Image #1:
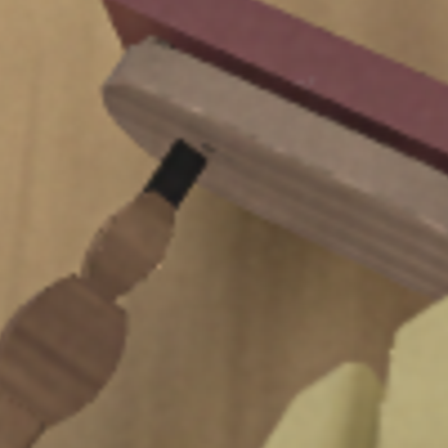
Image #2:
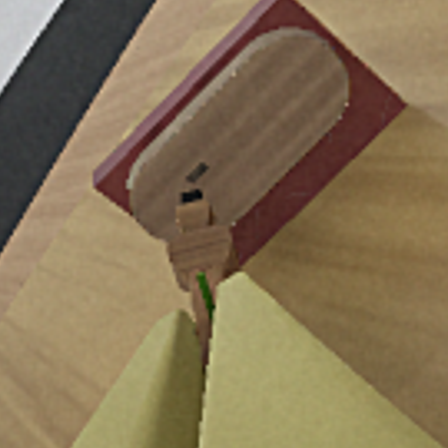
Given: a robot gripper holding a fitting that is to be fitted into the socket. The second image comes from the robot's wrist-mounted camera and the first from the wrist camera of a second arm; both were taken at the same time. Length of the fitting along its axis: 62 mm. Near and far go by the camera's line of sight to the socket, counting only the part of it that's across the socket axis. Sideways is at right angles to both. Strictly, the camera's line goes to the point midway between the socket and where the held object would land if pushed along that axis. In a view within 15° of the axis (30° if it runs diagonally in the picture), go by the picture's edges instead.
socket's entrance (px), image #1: (221, 155)
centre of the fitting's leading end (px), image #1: (192, 149)
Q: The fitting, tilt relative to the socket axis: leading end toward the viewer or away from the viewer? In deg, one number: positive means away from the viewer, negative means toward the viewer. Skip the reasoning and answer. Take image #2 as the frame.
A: +3
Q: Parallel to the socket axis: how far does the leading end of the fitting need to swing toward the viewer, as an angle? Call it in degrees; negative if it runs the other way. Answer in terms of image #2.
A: +3
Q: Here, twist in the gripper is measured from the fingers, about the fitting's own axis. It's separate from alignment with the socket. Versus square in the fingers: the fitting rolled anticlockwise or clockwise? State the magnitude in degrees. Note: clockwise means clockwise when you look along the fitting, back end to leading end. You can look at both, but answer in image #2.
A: Unclear from this view: probably between 44 deg clockwise and 3 deg clockwise. A closer look or another angle would help.
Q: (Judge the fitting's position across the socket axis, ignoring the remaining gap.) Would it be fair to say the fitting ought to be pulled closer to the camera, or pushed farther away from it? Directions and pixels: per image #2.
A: pulled
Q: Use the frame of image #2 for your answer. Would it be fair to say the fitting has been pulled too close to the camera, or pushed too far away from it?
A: pushed
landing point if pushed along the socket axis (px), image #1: (193, 148)
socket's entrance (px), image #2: (197, 173)
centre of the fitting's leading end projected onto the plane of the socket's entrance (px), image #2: (190, 193)
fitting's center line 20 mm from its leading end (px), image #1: (82, 314)
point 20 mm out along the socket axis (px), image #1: (110, 324)
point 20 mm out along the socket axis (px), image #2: (211, 228)
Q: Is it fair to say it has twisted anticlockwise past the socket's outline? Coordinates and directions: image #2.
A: No
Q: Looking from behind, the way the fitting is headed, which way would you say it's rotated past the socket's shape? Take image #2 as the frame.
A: Clockwise.
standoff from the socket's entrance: 0 mm
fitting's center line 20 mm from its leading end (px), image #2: (201, 245)
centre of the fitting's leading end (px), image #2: (190, 193)
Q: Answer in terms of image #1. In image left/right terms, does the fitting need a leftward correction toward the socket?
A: No
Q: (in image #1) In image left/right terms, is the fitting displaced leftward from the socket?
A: Yes
